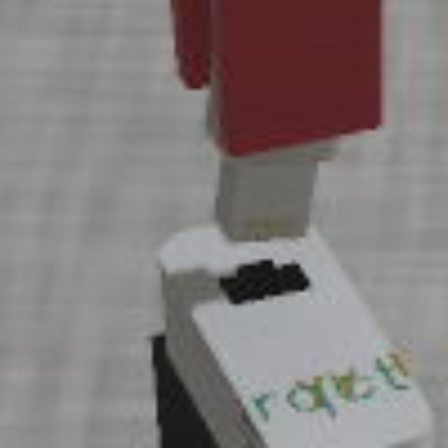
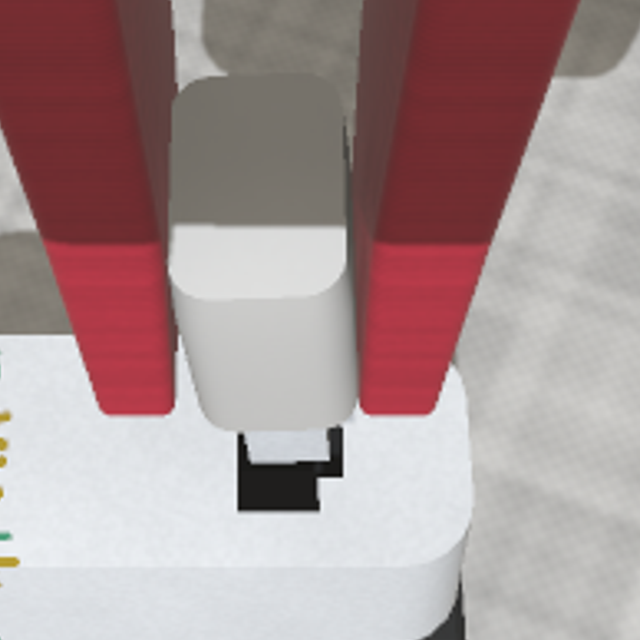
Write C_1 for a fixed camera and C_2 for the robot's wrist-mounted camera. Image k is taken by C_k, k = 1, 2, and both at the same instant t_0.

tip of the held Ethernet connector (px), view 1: [259, 228]
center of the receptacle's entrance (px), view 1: [265, 283]
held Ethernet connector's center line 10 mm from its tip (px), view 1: [268, 170]
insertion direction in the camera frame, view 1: [-0.04, 0.78, 0.62]
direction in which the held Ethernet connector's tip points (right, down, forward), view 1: [-0.21, 0.77, 0.61]
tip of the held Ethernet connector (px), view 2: [289, 398]
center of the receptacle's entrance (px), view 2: [278, 450]
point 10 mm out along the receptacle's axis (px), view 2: [278, 391]
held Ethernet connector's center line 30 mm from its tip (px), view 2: [265, 239]
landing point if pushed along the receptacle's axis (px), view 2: [288, 449]
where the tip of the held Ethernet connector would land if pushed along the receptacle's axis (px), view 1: [262, 280]

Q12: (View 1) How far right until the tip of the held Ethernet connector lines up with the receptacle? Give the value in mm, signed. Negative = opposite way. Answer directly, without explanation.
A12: 0.3

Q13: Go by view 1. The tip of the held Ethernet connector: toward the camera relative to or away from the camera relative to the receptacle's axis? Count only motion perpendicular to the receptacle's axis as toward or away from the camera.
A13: away

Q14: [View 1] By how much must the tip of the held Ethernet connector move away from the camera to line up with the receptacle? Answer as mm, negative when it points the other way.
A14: -0.9

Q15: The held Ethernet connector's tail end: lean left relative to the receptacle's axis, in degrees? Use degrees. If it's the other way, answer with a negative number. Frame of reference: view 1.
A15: -9.8

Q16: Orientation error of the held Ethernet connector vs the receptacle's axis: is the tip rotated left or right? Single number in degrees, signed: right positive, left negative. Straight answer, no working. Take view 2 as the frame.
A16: 3.8

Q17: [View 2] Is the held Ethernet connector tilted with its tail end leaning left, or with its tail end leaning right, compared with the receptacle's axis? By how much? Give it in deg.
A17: left, 3.8 deg
